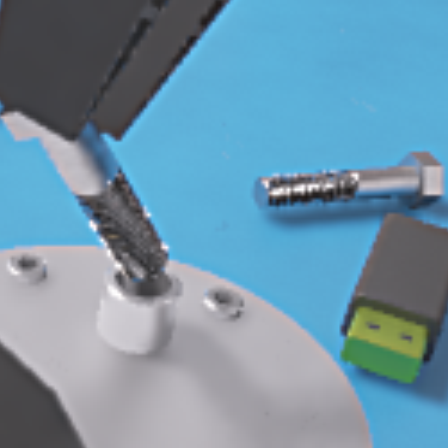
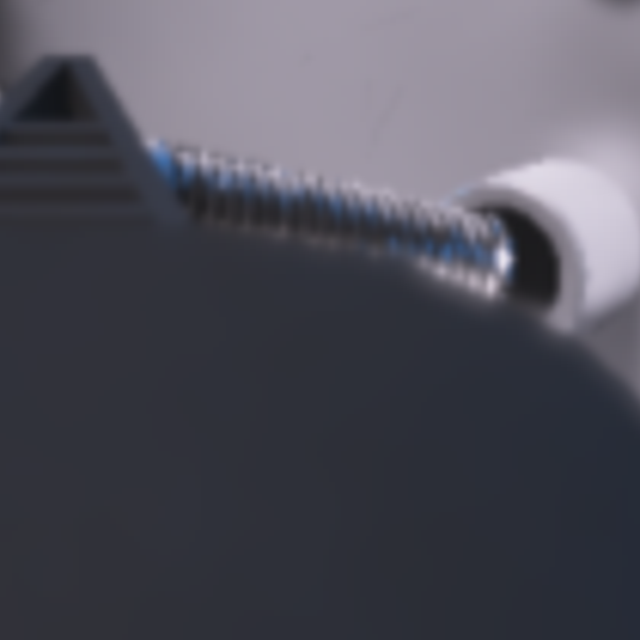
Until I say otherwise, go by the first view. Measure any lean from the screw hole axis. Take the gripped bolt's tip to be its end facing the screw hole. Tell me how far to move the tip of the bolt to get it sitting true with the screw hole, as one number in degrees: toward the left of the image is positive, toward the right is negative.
23°

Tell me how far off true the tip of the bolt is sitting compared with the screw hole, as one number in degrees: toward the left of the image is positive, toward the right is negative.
-23°

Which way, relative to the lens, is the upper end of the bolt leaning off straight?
Toward the lens

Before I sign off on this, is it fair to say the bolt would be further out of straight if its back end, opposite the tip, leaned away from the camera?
No

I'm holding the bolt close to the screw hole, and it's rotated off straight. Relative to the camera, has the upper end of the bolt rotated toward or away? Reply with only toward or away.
toward
